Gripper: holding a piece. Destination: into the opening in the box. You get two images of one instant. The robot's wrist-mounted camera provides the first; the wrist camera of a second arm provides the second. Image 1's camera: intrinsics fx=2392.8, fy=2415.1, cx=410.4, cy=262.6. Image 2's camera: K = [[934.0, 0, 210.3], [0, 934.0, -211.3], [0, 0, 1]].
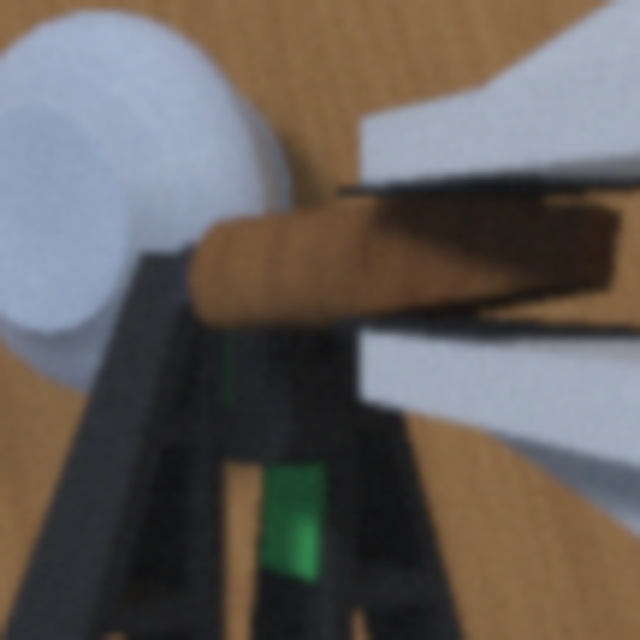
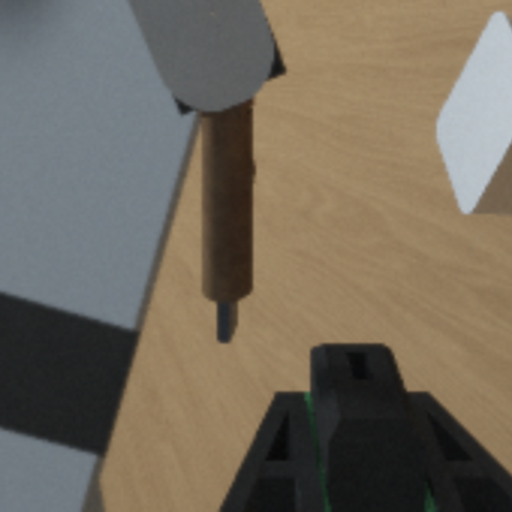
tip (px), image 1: (184, 275)
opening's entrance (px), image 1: (325, 326)
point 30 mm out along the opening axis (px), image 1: (565, 335)
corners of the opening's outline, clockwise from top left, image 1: (314, 292), (336, 292), (336, 359), (314, 360)
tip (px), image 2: (227, 333)
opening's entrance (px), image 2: (360, 365)
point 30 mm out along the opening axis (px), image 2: (357, 108)
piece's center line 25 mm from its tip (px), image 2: (227, 125)
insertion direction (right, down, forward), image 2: [0.00, 1.00, -0.06]
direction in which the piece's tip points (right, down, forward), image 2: [0.00, 0.99, -0.11]
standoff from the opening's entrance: 0.1 cm
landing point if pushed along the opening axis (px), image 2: (227, 345)
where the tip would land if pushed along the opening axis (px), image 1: (175, 275)
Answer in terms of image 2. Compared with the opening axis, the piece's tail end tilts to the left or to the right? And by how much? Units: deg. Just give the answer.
0 degrees
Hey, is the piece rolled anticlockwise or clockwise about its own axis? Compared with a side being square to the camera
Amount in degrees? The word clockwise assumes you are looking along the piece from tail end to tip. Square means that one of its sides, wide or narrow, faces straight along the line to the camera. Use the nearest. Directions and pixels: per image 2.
Hard to tell from this view: somewhere between 25 degrees clockwise and 5 degrees anticlockwise. A closer look or another angle would help.
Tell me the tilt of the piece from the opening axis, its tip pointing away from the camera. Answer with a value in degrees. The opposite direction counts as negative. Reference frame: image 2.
-3
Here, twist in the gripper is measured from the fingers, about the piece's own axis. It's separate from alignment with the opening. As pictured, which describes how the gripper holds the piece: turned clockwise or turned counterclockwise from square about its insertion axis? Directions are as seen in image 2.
It's held turned clockwise from square.
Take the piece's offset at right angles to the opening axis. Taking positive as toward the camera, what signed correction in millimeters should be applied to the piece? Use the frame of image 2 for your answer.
+3 mm
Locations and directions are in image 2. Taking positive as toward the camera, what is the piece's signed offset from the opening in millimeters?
-3 mm
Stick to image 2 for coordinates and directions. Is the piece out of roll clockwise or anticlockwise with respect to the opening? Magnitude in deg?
clockwise, 13 degrees
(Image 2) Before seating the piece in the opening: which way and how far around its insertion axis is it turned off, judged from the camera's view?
clockwise 13°
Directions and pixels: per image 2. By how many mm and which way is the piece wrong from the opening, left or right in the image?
16 mm left
